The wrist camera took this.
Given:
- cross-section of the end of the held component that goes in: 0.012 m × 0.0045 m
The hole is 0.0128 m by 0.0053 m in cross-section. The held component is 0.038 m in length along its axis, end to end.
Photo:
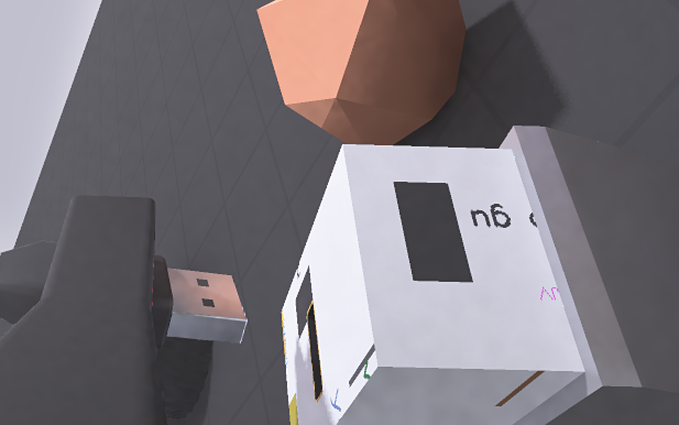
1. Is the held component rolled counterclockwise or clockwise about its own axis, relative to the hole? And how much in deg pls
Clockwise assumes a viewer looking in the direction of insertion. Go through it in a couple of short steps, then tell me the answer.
Across its tip, its midline runs from (233, 320) to (240, 296)
Matched to the hole, that would run from (232, 313) to (241, 302)
So it's rolled about 31° counterclockwise
So: counterclockwise, 31°
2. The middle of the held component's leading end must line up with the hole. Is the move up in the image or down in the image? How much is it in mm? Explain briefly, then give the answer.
Tip at (236, 308), hole at (314, 350)
Gap along the axis ≈ 10.3 mm
Pushed straight in, it lands at (301, 310)
Its miss has a component of 40.3 px up in the image
Scale that way ≈ 6.87 px/mm
Offset = 40.3 / 6.87 = 5.9 mm
So: down, 5.9 mm
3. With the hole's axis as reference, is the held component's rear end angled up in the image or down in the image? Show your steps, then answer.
Tip at (236, 308)
30 mm back along its center line: (48, 287)
If it were straight, that would be at (47, 303)
The difference has a component of 14.6 px up in the image
At about 6.68 px/mm, that's 14.6 / 6.68 = 2.2 mm
Its rear end leans asin(2.2 / 30) = 4° that way, so its tip points down in the image
So: up
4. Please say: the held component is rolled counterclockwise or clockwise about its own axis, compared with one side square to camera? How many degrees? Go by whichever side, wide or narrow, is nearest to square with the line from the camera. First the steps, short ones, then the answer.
Across its tip, its midline runs from (233, 320) to (240, 296)
Square to the camera, that would run from (235, 323) to (237, 293)
So it's rolled about 35° clockwise
So: clockwise, 35°
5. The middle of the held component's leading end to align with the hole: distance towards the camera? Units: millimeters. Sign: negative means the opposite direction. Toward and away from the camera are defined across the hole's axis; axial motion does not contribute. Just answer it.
9.4
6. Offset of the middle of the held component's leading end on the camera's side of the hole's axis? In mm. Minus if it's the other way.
-9.4
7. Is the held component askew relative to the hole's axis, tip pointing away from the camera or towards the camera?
away
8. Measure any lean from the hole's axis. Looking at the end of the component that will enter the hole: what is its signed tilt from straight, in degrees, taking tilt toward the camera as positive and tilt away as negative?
-12°
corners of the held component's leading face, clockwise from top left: (232, 274), (248, 320), (240, 344), (226, 297)
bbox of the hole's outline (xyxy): [307, 301, 323, 401]
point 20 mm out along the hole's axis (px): (176, 347)
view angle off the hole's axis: 78°
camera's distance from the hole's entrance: 11.6 cm
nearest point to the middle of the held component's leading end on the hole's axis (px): (243, 348)
